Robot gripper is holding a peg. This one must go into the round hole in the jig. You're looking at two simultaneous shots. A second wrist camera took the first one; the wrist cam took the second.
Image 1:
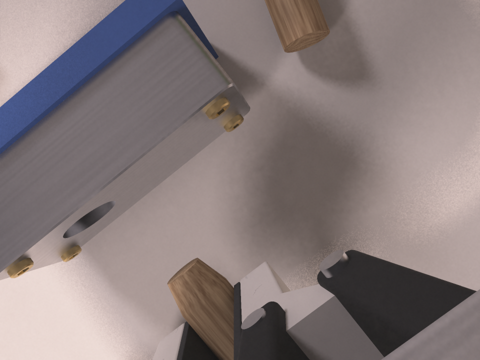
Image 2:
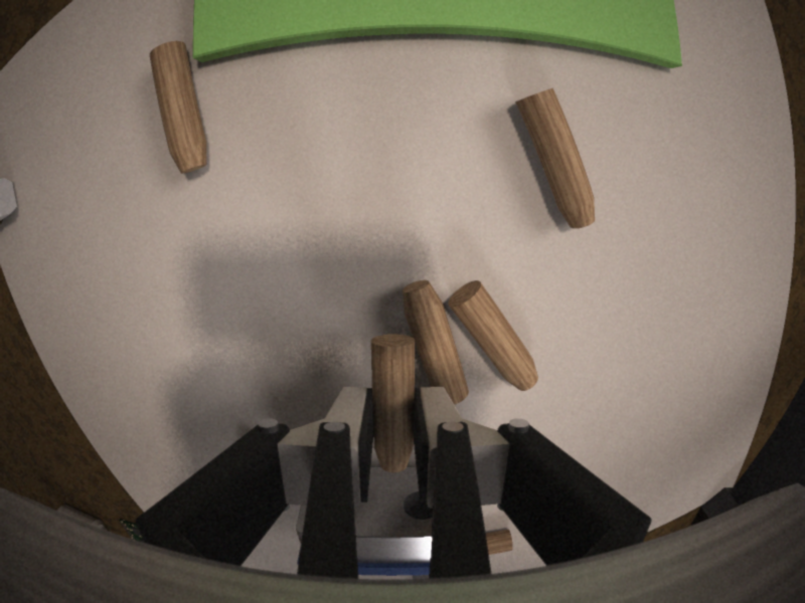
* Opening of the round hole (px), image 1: (89, 219)
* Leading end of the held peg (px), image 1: (182, 270)
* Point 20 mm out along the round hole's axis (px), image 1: (143, 292)
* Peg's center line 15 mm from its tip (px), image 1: (226, 323)
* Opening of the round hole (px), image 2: (422, 504)
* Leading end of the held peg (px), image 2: (393, 464)
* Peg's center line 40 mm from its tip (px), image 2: (392, 346)
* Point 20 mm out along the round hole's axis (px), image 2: (424, 467)
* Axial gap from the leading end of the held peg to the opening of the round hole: 21.5 mm
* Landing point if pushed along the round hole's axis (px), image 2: (393, 505)
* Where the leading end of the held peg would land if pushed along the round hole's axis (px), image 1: (123, 191)
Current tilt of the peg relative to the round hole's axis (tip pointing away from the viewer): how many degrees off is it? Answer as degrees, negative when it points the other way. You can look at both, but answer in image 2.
-10
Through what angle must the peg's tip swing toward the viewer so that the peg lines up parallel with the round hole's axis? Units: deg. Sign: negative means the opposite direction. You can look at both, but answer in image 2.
-10
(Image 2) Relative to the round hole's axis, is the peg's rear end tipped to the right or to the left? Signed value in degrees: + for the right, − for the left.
-1
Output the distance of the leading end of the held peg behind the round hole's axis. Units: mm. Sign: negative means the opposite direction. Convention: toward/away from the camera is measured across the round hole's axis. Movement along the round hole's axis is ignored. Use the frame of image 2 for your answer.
-0.8
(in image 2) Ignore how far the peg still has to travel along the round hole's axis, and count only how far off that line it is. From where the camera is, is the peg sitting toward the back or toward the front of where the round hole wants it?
front
